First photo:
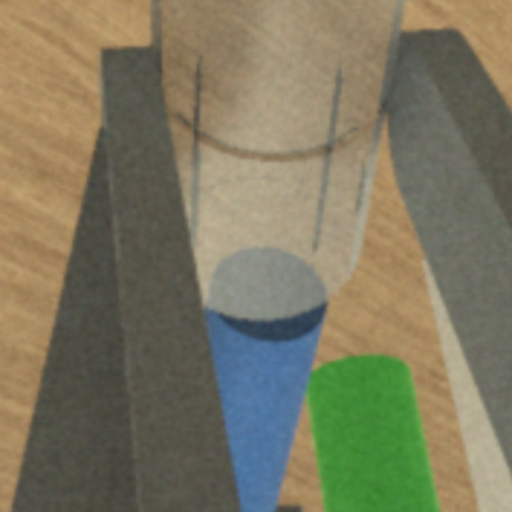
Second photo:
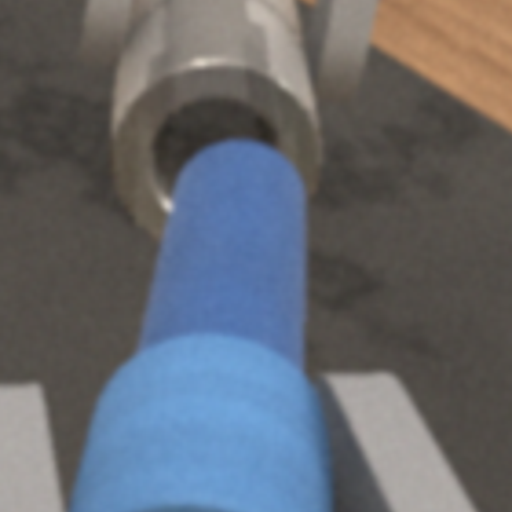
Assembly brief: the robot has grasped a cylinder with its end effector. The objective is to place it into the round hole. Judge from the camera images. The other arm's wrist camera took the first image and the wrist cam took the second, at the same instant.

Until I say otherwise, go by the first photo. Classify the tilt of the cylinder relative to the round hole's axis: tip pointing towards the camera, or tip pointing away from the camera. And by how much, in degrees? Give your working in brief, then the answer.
Tip at (268, 293)
30 mm back along its center line: (236, 444)
If it were straight, that would be at (253, 428)
The difference has a component of 18.6 px towards the camera
At about 7.21 px/mm, that's 18.6 / 7.21 = 2.6 mm
Its back end leans asin(2.6 / 30) = 5° that way, so its tip points away from the camera
So: 5° away
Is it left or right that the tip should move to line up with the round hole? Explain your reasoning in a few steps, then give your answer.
Tip at (268, 293), round hole at (254, 231)
Gap along the axis ≈ 11.4 mm
Pushed straight in, it lands at (275, 231)
Its miss has a component of 20.4 px right
Scale that way ≈ 9.56 px/mm
Offset = 20.4 / 9.56 = 2.1 mm
So: left
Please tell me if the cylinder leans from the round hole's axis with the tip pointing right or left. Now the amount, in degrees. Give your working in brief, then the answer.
Tip at (268, 293)
30 mm back along its center line: (236, 444)
If it were straight, that would be at (253, 428)
The difference has a component of 15.4 px left
At about 8.06 px/mm, that's 15.4 / 8.06 = 1.9 mm
Its back end leans asin(1.9 / 30) = 4° that way, so its tip points right
So: 4° right
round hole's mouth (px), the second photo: (215, 161)
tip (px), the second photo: (238, 204)
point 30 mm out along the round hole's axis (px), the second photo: (221, 281)
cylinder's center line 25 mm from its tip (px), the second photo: (228, 291)
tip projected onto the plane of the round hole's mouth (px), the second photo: (235, 162)
